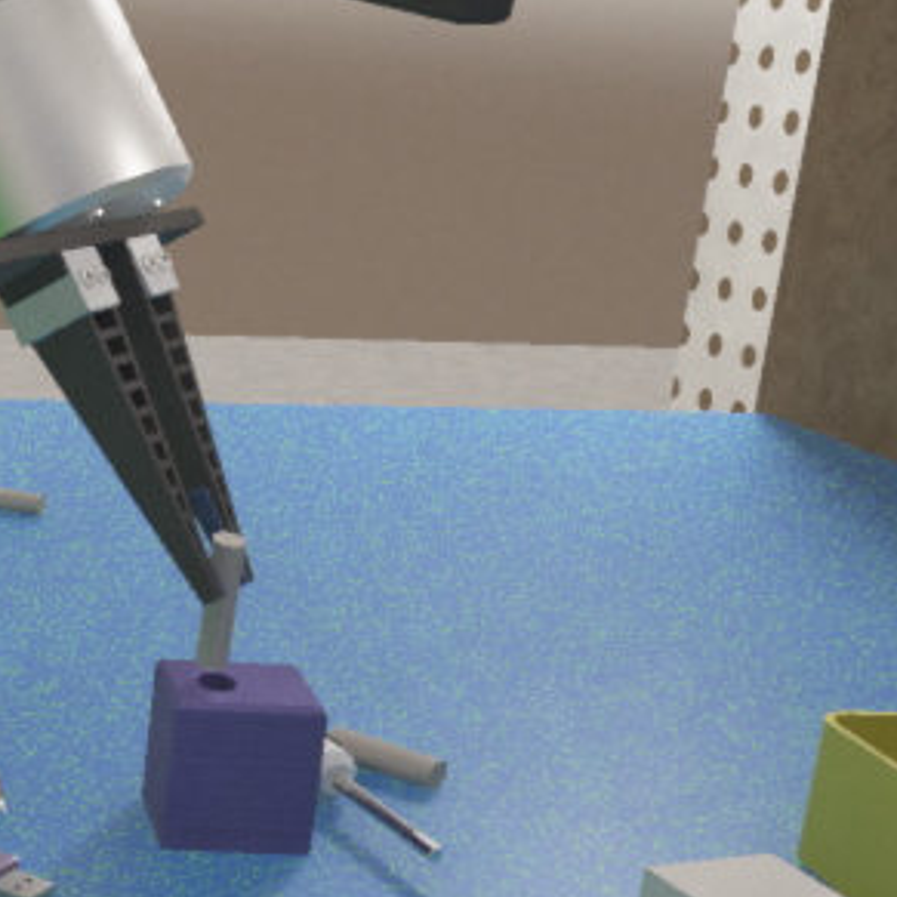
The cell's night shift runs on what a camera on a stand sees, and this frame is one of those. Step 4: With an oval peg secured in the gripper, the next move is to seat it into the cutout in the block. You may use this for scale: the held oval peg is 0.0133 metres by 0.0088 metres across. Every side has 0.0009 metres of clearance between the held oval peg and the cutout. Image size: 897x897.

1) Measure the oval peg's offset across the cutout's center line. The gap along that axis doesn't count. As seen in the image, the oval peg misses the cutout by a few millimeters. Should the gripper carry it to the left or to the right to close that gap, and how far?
To the right, 1.9 mm
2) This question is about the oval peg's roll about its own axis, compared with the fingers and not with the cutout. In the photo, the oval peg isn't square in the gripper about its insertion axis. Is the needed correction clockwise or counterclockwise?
Clockwise
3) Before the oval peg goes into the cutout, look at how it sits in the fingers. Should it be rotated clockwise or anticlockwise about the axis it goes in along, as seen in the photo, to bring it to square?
It should be rotated clockwise.
